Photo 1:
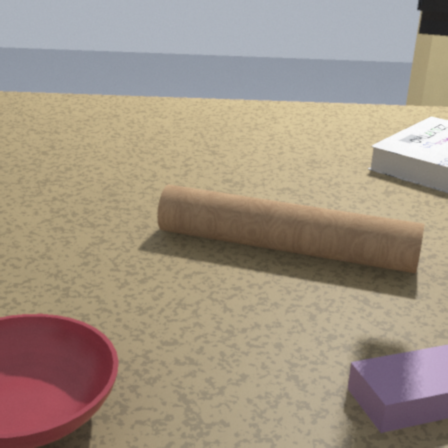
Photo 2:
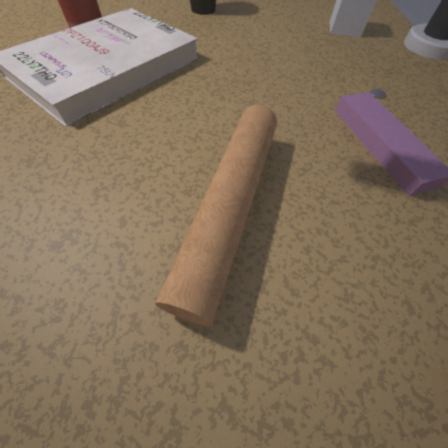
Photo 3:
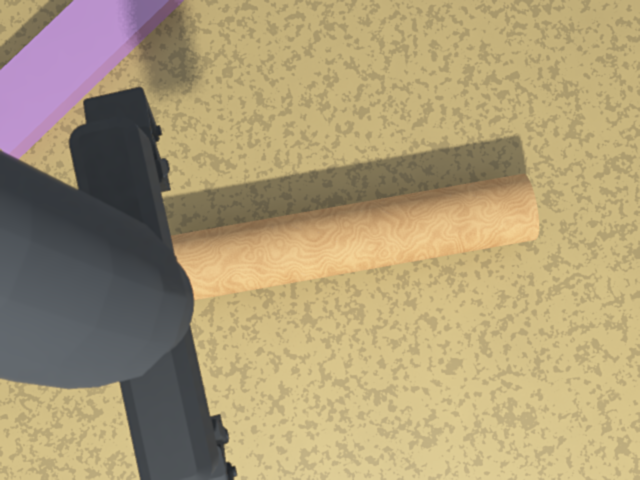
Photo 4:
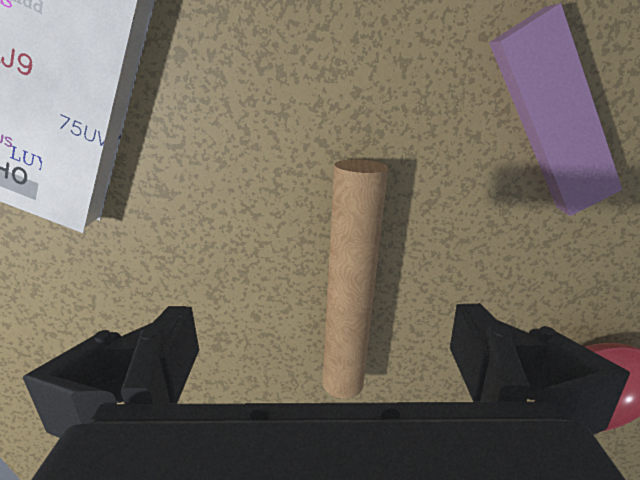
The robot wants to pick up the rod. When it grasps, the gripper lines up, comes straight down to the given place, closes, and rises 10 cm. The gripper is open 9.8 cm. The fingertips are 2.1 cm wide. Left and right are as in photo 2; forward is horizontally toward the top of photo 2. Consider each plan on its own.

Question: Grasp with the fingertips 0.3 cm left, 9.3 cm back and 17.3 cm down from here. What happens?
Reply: It's held firmly, and lifts cleanly.

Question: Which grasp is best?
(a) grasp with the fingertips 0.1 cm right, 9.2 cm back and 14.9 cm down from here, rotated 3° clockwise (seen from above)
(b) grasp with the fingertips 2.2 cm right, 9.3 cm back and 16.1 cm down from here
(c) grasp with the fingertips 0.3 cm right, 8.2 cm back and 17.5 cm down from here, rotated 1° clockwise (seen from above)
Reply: (c)

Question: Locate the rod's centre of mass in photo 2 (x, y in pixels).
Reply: (230, 194)

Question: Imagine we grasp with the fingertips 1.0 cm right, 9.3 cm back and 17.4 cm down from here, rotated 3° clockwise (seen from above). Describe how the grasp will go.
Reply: It's held firmly, and lifts cleanly.

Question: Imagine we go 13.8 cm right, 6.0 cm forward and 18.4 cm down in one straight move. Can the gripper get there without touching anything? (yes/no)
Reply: no

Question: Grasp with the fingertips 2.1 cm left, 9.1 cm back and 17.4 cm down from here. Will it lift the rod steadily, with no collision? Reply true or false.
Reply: true

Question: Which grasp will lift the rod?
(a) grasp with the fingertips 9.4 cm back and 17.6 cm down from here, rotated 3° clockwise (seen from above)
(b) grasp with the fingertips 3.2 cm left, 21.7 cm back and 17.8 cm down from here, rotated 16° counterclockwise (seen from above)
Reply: (a)

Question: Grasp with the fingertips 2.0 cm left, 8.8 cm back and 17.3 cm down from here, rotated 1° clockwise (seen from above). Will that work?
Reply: Yes
